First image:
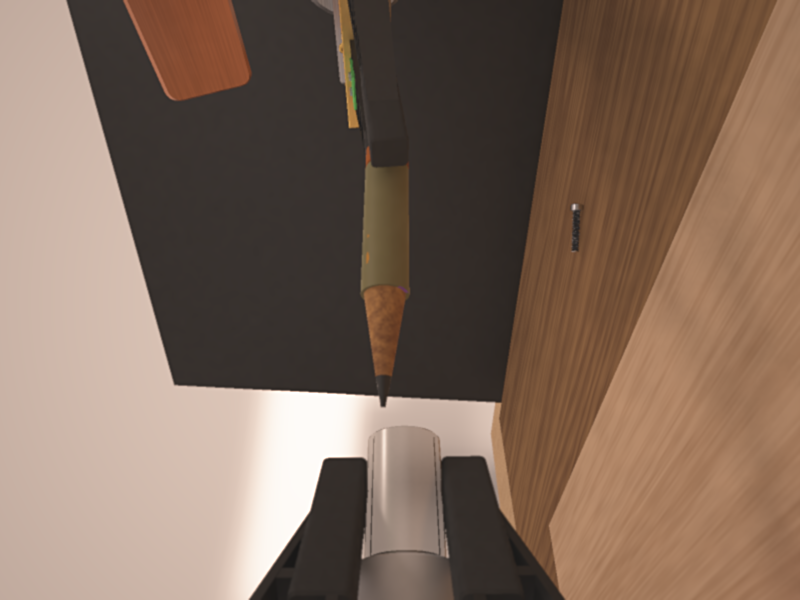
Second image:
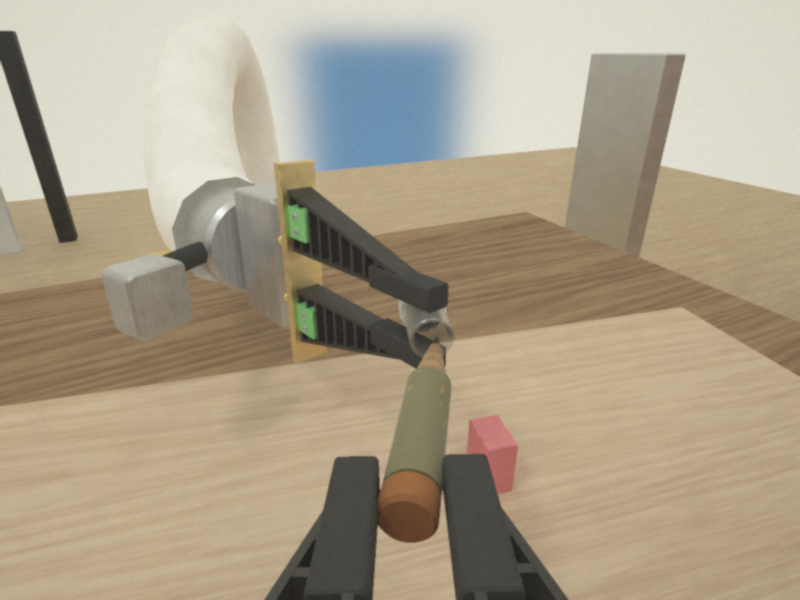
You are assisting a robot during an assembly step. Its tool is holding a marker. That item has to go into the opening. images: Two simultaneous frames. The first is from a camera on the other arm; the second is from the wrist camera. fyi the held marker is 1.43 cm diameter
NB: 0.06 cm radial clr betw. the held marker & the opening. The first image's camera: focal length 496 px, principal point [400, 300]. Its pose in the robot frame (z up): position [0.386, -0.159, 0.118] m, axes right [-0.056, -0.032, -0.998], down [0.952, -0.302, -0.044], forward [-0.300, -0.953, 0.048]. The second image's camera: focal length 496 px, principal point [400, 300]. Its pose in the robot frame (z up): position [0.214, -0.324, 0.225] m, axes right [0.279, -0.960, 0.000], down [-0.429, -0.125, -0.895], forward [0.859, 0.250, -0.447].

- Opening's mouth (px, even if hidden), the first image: [403, 440]
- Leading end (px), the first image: [383, 407]
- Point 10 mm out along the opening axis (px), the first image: [403, 404]
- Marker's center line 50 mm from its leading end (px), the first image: [385, 245]
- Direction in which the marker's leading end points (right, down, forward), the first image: [0.00, 0.90, -0.43]
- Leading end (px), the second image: [437, 338]
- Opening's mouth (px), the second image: [432, 339]
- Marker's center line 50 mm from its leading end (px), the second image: [423, 417]
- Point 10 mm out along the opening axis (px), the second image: [436, 351]
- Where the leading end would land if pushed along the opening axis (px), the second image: [433, 327]
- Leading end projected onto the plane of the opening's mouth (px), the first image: [382, 441]
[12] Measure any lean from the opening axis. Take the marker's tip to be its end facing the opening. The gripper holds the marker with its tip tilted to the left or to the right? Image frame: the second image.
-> The tip is tilted to the right.
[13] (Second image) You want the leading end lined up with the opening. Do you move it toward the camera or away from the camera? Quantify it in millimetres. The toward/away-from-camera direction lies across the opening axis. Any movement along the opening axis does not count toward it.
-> Away, 5.1 mm
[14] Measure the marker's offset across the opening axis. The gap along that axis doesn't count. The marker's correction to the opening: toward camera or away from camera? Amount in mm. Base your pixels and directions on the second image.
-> Away from camera, 5.1 mm.
